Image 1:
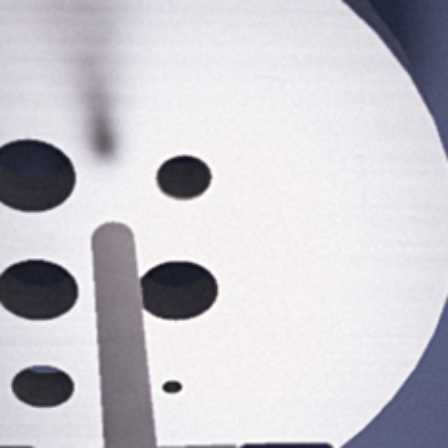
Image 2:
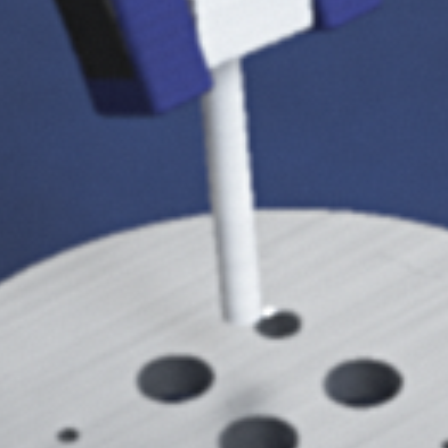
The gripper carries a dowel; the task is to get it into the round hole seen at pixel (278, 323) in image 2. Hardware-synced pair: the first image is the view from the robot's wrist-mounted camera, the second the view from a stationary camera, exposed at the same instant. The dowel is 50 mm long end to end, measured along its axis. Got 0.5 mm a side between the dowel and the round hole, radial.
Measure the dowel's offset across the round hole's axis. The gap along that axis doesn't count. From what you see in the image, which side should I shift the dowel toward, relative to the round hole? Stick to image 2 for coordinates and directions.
The right
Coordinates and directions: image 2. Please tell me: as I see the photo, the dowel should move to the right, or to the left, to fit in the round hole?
To the right
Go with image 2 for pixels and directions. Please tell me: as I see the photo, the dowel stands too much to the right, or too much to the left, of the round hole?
Too much to the left
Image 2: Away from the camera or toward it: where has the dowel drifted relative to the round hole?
Toward it
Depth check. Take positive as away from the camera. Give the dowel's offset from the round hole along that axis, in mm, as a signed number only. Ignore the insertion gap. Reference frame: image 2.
-7.0
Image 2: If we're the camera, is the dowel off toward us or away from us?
toward us
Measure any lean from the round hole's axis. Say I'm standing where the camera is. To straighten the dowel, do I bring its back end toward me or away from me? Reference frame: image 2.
Toward
